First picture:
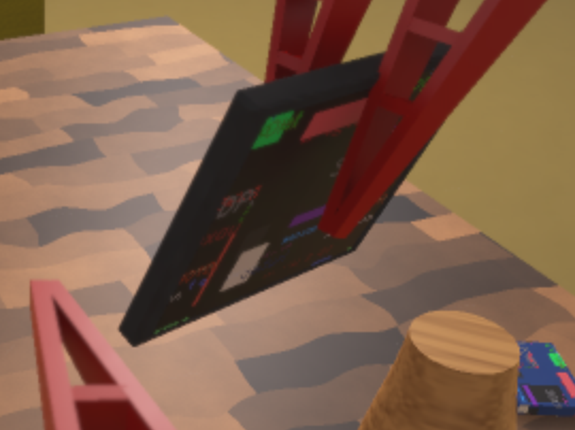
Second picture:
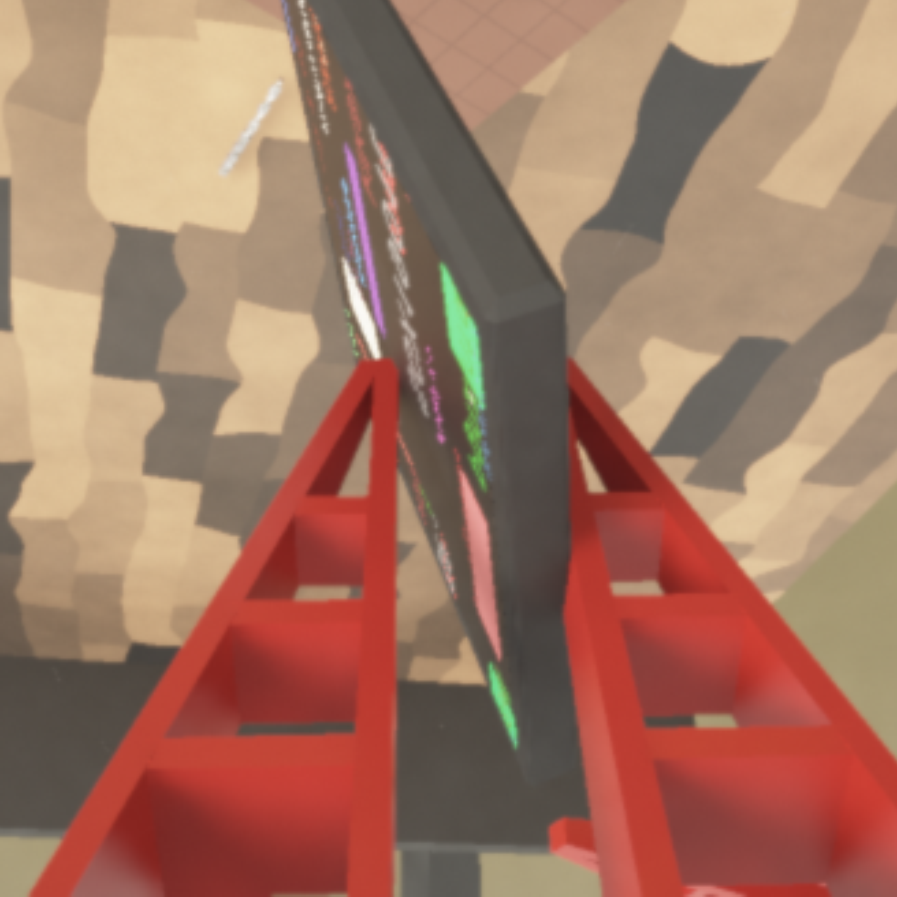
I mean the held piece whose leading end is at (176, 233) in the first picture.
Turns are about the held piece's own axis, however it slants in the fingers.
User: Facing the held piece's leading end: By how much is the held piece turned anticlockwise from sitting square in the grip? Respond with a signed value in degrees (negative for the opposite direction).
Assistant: -19
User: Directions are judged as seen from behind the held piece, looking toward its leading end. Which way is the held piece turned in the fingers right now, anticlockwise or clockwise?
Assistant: anticlockwise
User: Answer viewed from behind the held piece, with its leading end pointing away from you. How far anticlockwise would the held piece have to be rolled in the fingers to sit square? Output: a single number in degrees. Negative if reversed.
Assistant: -19
